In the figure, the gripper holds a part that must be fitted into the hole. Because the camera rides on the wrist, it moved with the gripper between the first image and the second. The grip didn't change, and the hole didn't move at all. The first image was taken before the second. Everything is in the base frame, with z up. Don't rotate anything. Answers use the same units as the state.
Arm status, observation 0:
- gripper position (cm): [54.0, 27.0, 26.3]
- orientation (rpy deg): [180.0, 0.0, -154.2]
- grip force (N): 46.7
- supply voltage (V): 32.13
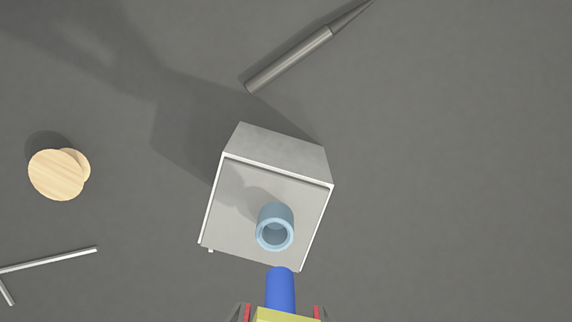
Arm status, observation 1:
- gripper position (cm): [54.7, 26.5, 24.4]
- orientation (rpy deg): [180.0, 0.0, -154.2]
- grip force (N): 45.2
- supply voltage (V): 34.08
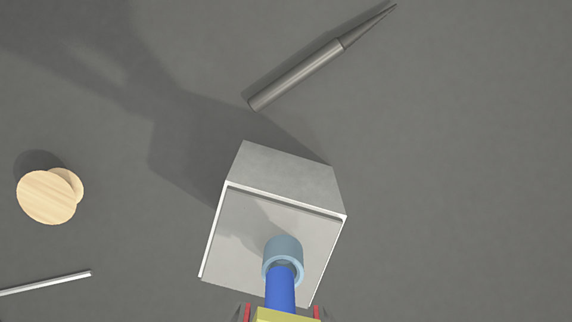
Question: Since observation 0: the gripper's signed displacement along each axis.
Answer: [0.7, -0.5, -1.9]
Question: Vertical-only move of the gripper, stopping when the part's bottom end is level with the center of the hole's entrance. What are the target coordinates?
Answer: [54.7, 26.5, 24.3]
